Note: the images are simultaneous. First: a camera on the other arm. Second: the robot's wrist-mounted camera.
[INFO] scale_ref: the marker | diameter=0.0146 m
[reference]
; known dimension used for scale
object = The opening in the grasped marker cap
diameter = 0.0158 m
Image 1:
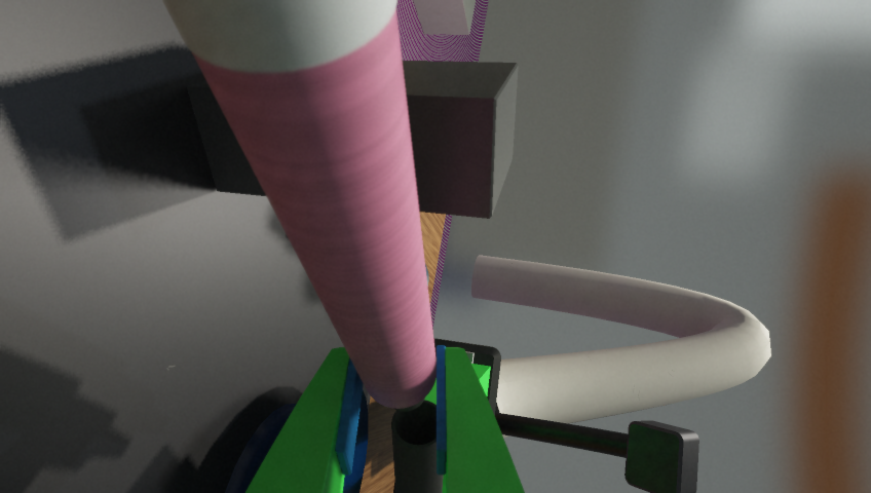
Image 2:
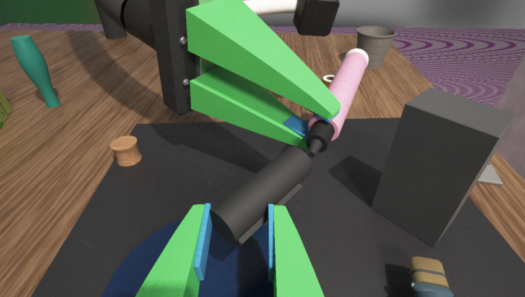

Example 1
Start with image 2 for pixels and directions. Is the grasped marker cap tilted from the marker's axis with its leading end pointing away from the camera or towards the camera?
Towards
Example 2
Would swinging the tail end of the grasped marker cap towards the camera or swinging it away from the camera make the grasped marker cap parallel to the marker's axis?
Towards
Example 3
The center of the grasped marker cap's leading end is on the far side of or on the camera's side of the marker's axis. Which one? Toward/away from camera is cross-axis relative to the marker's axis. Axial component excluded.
Camera's side
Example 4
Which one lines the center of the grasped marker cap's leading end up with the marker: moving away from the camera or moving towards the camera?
Away
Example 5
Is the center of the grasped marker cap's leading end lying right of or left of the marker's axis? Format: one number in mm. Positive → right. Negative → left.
-4.5
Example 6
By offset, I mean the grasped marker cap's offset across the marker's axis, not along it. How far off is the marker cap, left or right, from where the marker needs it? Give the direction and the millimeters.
4.5 mm left
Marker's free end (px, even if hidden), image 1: (408, 399)
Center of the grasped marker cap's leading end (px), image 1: (418, 422)
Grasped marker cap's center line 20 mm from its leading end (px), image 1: (418, 454)
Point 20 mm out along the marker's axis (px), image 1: (413, 416)
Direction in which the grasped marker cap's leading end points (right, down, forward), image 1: [0.02, -0.79, -0.61]
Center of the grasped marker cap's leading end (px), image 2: (298, 160)
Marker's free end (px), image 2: (311, 154)
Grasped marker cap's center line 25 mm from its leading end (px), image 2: (267, 187)
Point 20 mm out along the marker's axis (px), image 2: (299, 178)
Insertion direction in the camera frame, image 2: [0.41, -0.61, 0.67]
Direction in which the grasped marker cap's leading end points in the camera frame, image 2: [0.68, -0.50, 0.54]
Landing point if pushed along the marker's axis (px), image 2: (305, 148)
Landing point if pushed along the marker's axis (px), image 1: (416, 413)
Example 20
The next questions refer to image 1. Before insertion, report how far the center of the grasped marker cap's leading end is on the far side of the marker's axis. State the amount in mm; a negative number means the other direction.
-5.0
